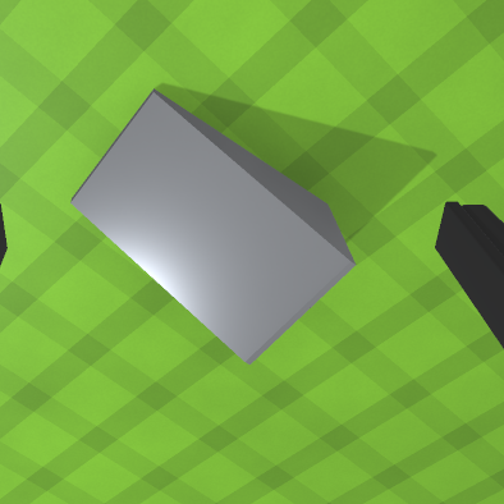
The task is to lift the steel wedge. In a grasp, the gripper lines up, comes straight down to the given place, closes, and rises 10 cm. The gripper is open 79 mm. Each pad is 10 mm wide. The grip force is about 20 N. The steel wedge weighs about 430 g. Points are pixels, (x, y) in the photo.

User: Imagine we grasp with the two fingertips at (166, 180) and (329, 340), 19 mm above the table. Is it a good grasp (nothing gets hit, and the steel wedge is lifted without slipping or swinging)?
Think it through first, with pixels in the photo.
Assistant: Way in: clear.
The fingers overlap it by 12 mm from their tips.
They meet a corner or a slope.
That's too steep for friction to hold.
Answer: No
